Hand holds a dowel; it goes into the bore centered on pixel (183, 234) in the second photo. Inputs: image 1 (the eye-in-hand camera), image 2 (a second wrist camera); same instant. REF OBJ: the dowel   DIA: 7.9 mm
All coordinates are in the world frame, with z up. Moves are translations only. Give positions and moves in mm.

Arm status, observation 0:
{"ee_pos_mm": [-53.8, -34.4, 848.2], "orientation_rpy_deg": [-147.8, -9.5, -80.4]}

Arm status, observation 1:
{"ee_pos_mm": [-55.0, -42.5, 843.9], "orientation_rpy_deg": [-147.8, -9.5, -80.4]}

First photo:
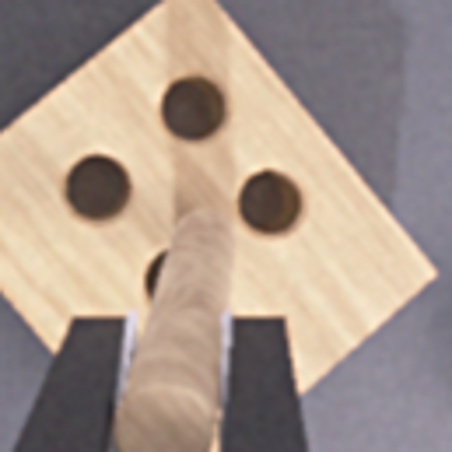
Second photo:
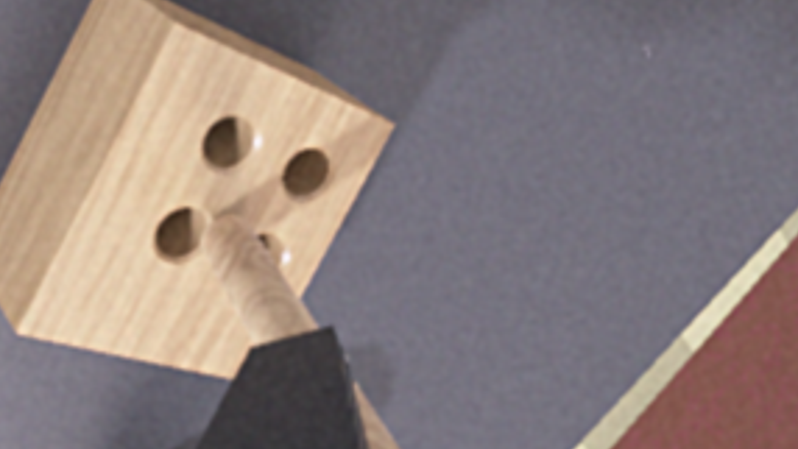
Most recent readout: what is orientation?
[-147.8, -9.5, -80.4]
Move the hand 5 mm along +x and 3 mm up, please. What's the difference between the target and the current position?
[5.0, 0.0, 3.0]
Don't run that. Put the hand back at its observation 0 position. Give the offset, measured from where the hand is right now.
[1.2, 8.1, 4.3]
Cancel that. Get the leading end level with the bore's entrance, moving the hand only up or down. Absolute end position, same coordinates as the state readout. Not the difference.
[-55.0, -42.5, 842.0]
